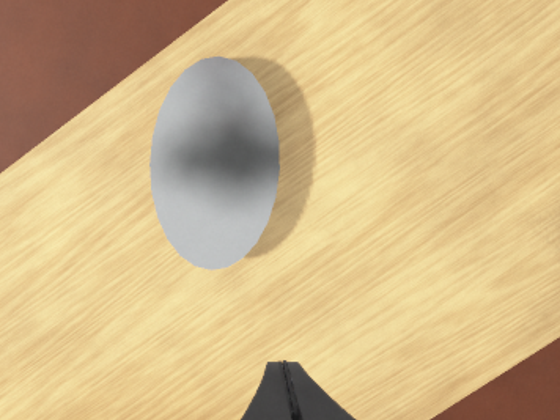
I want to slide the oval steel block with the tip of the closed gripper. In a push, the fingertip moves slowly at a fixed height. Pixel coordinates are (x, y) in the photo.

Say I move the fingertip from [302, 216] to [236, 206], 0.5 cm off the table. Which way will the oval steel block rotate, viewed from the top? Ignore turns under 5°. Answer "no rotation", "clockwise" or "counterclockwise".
clockwise
